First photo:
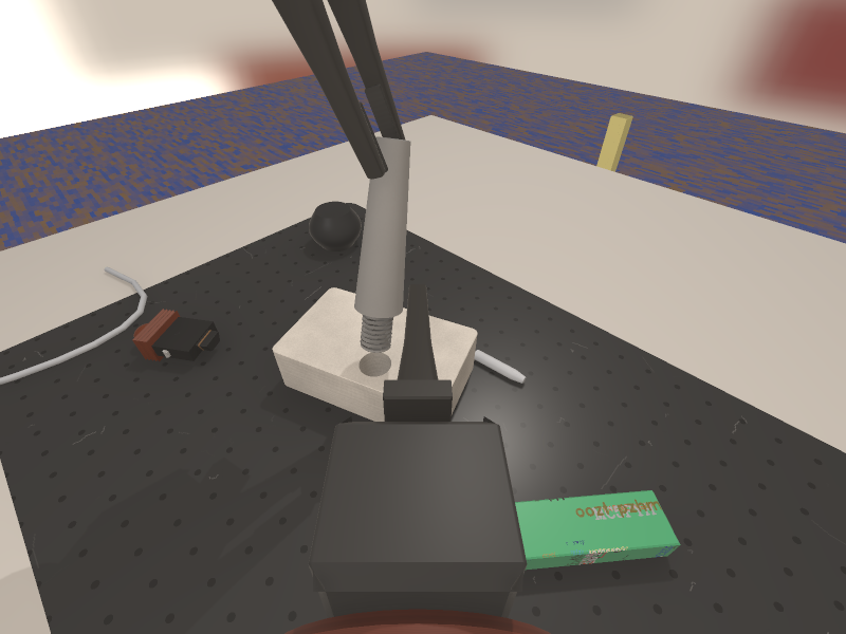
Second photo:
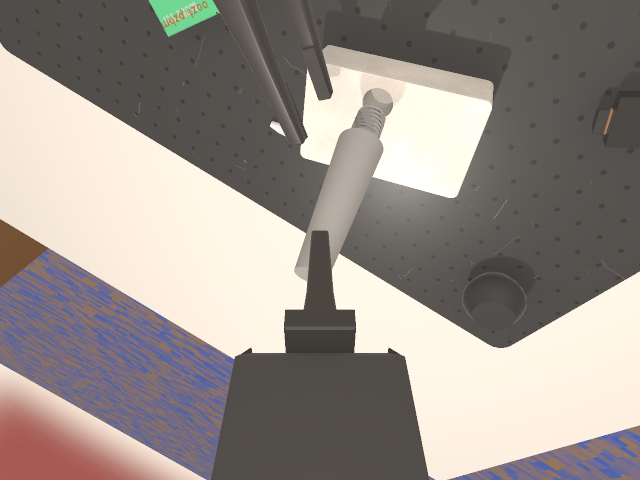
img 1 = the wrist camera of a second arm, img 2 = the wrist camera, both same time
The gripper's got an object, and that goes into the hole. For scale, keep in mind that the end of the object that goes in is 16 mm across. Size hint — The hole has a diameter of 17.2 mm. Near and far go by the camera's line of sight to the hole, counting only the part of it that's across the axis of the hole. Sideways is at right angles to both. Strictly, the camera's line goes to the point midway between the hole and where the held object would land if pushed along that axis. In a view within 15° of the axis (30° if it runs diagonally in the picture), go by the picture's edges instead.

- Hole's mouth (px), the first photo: (375, 364)
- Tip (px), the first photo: (375, 345)
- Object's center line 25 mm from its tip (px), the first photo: (379, 301)
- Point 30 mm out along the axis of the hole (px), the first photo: (370, 322)
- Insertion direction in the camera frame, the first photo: [0.01, 0.74, 0.67]
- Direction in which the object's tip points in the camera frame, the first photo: [-0.12, 0.90, 0.41]
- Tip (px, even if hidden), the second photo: (371, 116)
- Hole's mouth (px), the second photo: (377, 103)
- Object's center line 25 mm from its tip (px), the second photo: (358, 150)
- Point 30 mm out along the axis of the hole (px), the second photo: (364, 126)
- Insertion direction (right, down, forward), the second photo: [0.32, -0.62, 0.72]
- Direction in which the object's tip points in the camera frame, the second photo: [0.32, -0.83, 0.46]
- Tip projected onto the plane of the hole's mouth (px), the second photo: (376, 107)
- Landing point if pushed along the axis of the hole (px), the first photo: (377, 361)
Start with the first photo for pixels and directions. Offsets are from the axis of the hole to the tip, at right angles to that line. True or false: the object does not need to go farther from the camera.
True
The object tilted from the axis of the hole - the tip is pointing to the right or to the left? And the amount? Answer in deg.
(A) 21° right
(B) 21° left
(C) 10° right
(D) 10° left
D
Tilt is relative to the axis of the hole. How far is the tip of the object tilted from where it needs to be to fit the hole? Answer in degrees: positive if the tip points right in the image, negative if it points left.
-10°
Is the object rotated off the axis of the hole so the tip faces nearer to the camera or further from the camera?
Nearer
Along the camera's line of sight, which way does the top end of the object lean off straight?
Away from the camera
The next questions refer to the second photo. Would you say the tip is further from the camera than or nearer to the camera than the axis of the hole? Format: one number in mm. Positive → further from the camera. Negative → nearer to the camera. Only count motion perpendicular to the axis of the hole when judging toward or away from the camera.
2.1
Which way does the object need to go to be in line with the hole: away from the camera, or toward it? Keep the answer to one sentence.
It needs to go toward the camera.
